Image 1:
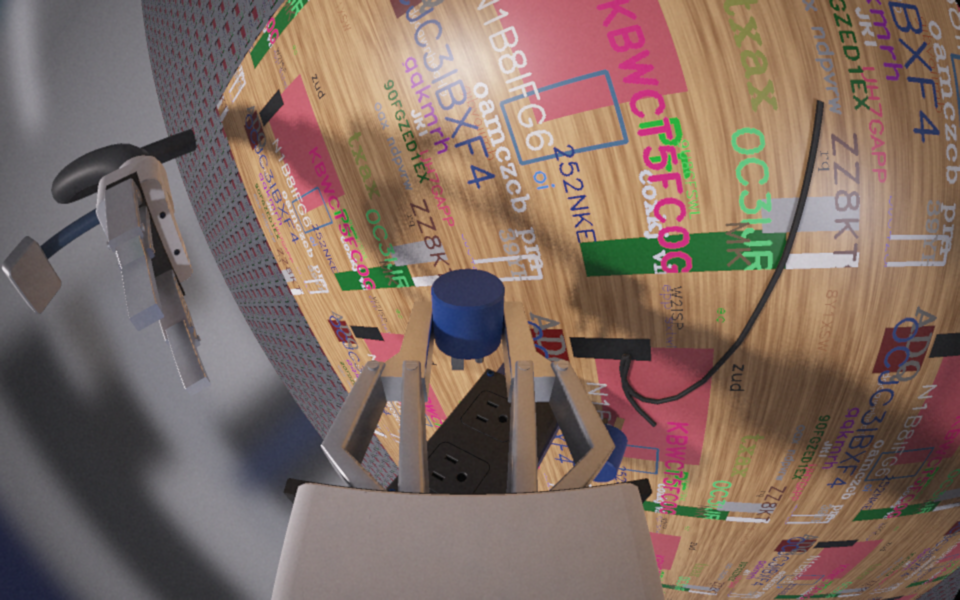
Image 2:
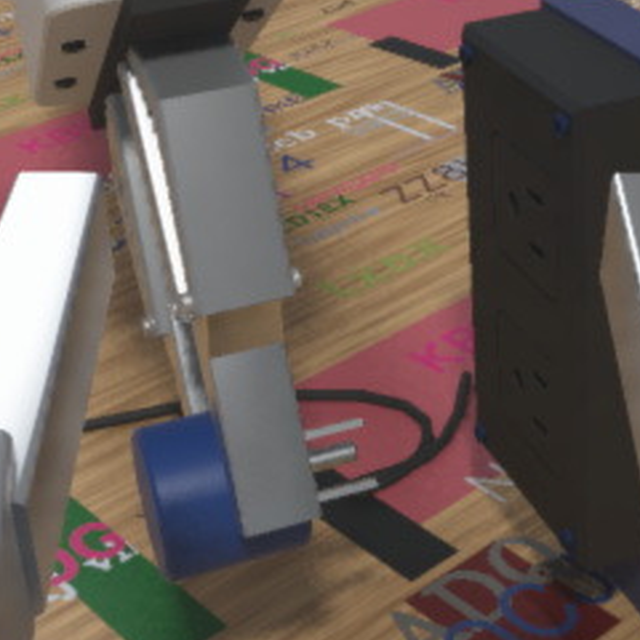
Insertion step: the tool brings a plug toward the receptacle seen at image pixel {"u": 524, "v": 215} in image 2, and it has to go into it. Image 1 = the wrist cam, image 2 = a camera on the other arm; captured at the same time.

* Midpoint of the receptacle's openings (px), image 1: [452, 472]
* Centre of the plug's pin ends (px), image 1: [468, 360]
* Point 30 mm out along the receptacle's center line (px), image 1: [448, 443]
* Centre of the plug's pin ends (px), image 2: [361, 450]
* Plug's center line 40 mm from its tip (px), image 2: [177, 498]
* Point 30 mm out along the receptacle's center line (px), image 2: [396, 245]
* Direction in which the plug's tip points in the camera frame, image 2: [0.94, -0.19, 0.26]
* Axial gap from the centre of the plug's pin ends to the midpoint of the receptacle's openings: 45.7 mm
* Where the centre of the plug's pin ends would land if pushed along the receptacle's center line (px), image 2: [554, 397]
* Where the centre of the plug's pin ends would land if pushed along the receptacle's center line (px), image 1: [470, 413]

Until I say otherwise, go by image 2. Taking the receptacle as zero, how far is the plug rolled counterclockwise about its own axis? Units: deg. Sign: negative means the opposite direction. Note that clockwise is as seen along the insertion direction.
+32

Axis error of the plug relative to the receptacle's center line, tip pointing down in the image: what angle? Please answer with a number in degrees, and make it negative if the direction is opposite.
+1

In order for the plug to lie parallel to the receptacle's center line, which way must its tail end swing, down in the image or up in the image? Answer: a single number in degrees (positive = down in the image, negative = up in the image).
+1

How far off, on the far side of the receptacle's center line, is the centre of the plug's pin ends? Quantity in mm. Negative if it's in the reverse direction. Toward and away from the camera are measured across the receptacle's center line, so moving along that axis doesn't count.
+10.4

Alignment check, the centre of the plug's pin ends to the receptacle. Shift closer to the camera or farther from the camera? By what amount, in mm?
Closer, 10.4 mm

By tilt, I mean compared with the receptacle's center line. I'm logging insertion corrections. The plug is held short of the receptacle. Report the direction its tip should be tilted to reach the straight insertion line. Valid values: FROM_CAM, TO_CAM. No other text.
FROM_CAM

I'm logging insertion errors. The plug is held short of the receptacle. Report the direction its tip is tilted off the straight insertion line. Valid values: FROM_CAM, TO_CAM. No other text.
TO_CAM
